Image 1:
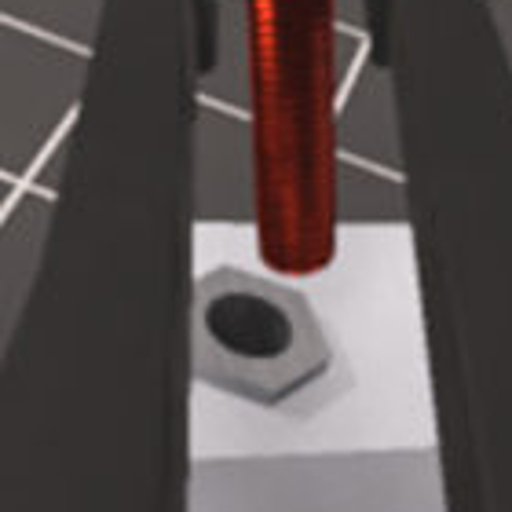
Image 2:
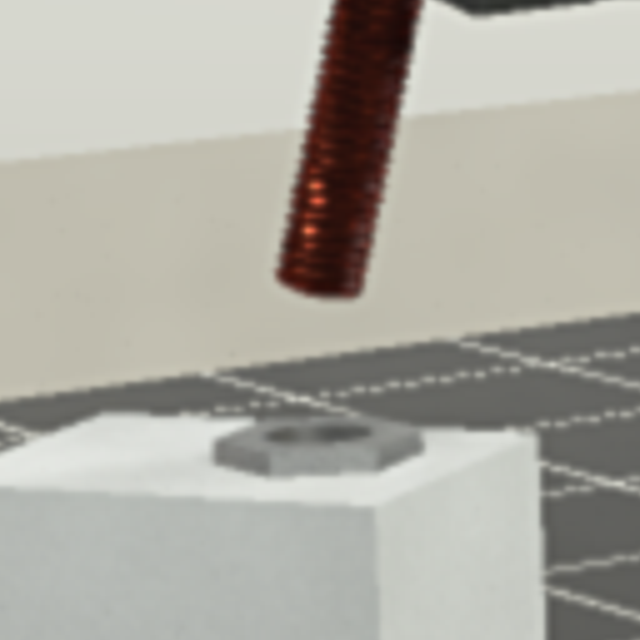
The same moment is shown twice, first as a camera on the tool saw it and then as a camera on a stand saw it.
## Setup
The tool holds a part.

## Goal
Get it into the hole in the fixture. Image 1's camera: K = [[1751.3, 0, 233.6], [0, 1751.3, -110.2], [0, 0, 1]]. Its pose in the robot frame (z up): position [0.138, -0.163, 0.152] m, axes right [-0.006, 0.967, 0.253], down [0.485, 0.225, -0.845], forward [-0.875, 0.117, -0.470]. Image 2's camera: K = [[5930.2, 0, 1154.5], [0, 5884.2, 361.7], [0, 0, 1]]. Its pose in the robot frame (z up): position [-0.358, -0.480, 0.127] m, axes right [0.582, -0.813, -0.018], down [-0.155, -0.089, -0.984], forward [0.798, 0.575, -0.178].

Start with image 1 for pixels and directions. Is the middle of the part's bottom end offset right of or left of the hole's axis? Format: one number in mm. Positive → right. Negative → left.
+2.0
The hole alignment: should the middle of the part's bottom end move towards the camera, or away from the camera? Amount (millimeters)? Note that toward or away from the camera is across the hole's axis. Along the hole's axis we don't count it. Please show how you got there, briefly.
Image 1: tip at (296, 251), hole at (249, 325)
Image 2: tip at (318, 285), hole at (317, 434)
Let g be the gap along the axis, d the offset away from image 1's camera, and s the offset to the right in image 1
s ≈ 2.0 mm
In image 1 it looks 8.1 mm out along the axis: 0.75 g + 0.66 d = 8.1
In image 2 it looks 12.8 mm out along the axis: 0.98 g - 0.1 d + 0.16 s = 12.8
Solving: g = 12.5 mm, d = -2.0 mm
Answer: 2.0 mm away
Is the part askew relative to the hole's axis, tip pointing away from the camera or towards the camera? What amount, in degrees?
6° away
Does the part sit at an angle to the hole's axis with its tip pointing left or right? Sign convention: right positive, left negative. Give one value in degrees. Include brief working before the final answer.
Tip at (296, 251)
20 mm back along its center line: (292, 85)
If it were straight, that would be at (355, 87)
The difference has a component of 60.2 px left
At about 10.99 px/mm, that's 60.2 / 10.99 = 5.5 mm
Its top leans asin(5.5 / 20) = 16° that way, so its tip points right
Answer: +16
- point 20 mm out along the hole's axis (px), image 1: (302, 173)
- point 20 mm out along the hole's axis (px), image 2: (307, 204)
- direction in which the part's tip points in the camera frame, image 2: [-0.24, 0.92, 0.31]
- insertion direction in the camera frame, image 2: [0.02, 0.98, 0.18]
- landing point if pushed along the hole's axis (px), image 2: (324, 427)
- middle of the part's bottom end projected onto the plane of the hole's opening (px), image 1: (263, 344)
